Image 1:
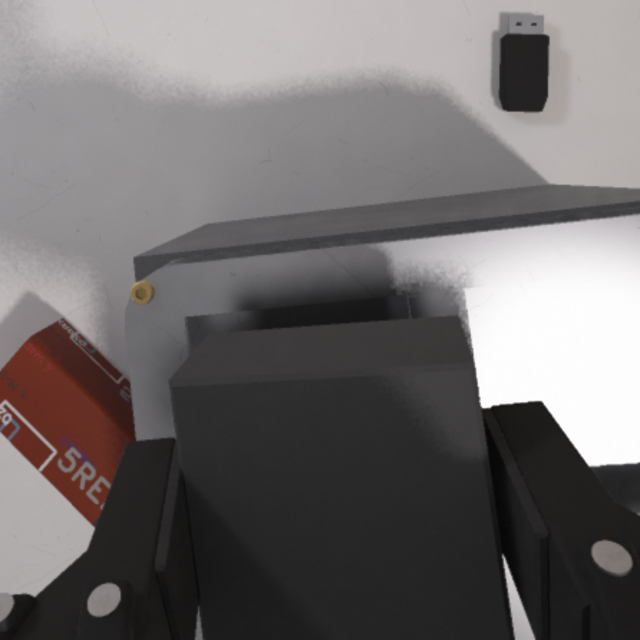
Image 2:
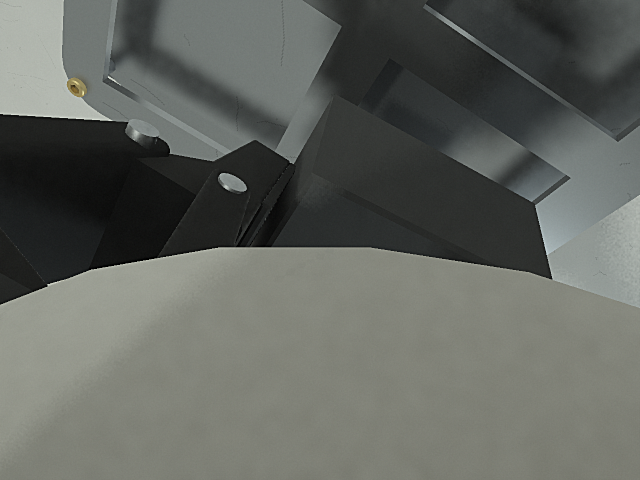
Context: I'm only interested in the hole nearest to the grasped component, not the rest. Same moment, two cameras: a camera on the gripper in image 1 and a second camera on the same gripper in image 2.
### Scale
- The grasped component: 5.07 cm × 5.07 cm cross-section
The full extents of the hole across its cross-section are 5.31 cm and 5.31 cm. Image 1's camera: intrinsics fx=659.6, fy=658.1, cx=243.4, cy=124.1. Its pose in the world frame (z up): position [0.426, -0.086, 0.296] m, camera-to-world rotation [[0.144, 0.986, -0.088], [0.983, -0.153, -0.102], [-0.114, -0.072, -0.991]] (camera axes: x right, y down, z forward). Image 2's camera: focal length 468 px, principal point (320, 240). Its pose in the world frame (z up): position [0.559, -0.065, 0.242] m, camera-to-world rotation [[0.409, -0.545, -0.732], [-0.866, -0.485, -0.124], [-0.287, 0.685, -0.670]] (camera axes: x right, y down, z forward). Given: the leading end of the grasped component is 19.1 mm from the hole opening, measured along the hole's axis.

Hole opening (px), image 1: (308, 421)
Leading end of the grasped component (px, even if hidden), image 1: (346, 448)
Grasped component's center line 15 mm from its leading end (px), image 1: (340, 487)
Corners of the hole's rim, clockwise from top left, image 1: (184, 317), (407, 294), (441, 532), (209, 547)
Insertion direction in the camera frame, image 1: [0.11, 0.07, 0.99]
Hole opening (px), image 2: (418, 188)
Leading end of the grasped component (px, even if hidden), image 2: (377, 221)
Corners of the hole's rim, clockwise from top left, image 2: (389, 58), (571, 178), (437, 280), (297, 197)
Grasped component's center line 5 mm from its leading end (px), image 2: (375, 235)
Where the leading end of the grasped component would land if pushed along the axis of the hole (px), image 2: (391, 175)
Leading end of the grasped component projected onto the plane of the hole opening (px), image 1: (343, 414)
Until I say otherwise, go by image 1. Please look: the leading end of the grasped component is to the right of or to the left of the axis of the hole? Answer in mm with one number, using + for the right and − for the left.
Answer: 8
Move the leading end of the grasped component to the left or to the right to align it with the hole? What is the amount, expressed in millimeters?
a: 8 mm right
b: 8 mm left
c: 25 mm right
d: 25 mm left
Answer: b
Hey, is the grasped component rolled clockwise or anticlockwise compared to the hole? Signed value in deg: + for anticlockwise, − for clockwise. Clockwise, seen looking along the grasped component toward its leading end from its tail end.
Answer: 0
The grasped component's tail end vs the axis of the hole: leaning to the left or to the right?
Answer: Left
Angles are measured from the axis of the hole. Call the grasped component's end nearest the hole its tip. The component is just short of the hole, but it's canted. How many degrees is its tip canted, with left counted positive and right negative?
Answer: -6°
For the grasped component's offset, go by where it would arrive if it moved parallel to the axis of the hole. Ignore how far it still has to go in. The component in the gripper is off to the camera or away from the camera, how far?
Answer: To the camera, 2 mm.
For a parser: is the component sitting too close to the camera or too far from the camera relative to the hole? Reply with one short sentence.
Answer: It is too close to the camera.
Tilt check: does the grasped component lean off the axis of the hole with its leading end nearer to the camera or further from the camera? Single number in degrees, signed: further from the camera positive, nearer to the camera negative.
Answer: -4
